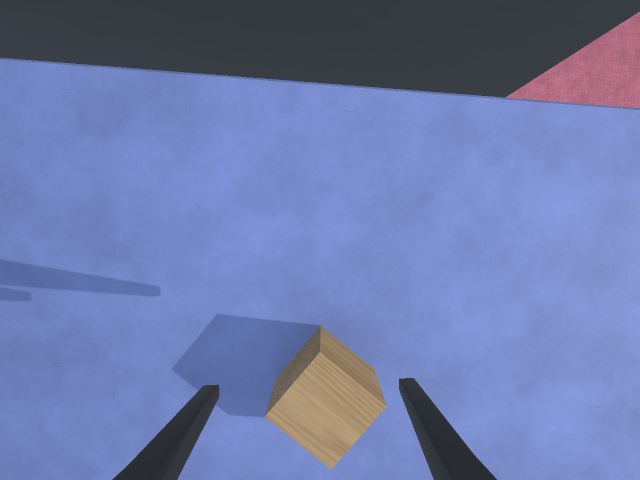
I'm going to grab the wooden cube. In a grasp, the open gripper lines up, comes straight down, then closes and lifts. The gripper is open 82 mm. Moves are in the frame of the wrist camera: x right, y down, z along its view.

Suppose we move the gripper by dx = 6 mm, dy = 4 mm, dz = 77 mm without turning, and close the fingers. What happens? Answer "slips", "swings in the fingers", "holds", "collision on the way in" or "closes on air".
slips

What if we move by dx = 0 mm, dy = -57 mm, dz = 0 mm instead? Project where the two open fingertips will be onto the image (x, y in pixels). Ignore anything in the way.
[219, 266] and [398, 259]

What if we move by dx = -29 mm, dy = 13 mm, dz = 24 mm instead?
[176, 395] and [332, 390]

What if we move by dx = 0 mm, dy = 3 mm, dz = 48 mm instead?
[241, 362] and [381, 357]

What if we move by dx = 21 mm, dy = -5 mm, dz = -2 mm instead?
[264, 381] and [446, 374]

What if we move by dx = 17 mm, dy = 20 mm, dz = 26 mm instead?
[264, 407] and [420, 402]

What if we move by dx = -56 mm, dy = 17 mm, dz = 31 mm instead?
[131, 398] and [282, 393]

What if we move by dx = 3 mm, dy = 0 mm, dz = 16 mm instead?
[233, 377] and [397, 371]
